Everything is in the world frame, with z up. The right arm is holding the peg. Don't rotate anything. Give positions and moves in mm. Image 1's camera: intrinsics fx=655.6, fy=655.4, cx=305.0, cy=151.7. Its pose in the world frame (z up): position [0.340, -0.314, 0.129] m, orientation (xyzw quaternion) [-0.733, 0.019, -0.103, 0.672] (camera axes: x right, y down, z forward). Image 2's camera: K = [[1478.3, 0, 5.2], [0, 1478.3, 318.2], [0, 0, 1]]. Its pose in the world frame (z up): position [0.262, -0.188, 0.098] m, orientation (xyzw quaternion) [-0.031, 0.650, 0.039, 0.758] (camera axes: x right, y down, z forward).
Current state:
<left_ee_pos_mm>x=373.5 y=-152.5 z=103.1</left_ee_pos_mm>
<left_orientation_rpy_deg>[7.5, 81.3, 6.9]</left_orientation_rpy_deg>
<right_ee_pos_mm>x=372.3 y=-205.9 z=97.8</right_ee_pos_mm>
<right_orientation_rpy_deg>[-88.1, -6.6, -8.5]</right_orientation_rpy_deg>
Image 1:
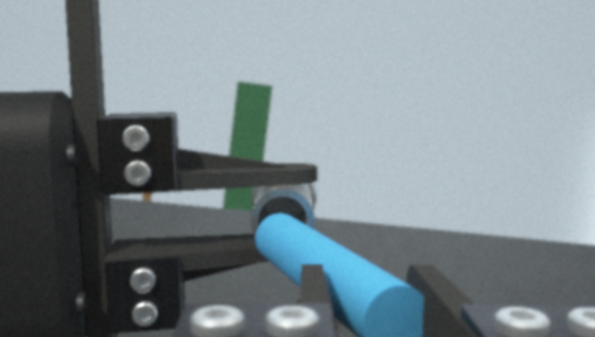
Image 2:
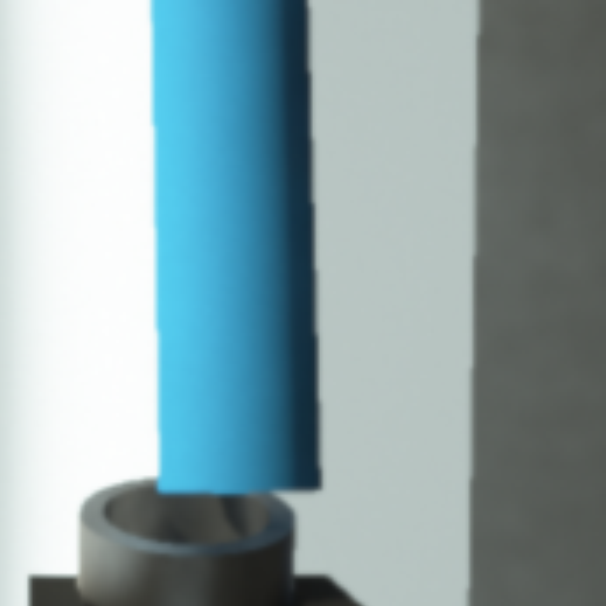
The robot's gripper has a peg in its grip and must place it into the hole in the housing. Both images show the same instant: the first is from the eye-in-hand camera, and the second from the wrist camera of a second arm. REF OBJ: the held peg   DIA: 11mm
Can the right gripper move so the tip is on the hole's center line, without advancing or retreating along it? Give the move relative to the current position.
x=0.4 y=-0.2 z=3.5
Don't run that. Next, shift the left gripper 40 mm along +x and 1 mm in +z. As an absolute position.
x=413.5 y=-152.5 z=104.1
